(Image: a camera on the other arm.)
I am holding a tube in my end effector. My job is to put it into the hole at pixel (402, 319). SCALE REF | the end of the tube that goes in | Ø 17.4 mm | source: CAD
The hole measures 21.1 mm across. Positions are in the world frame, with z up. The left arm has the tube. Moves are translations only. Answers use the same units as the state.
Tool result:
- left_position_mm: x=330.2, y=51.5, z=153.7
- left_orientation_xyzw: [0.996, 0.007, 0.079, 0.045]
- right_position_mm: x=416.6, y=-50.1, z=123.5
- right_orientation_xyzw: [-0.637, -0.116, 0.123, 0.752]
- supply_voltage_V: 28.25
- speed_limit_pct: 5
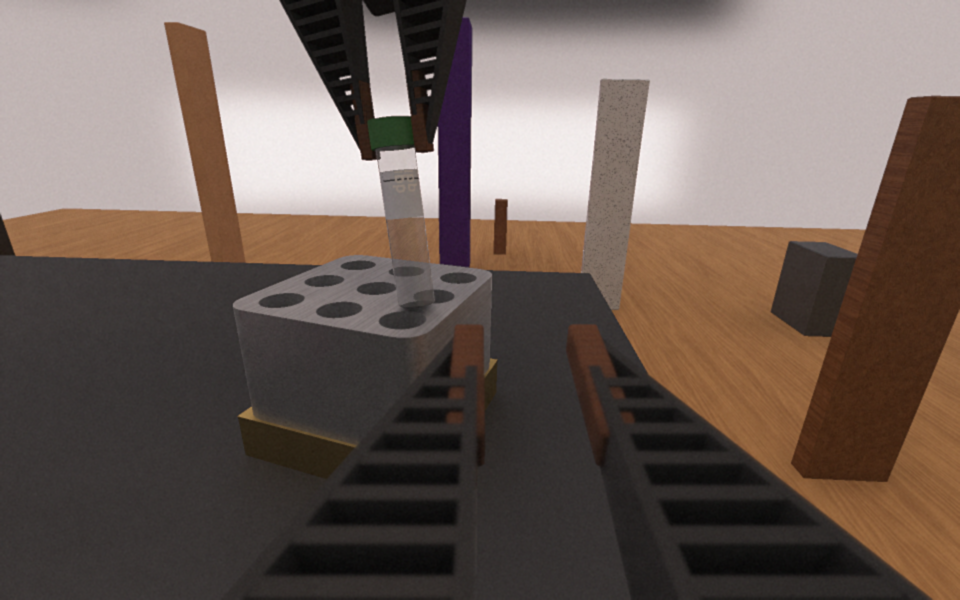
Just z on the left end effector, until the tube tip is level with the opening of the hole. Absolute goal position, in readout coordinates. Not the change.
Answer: x=330.2, y=51.5, z=152.1
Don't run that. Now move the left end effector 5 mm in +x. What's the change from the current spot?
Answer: x=5.0, y=0.0, z=0.0
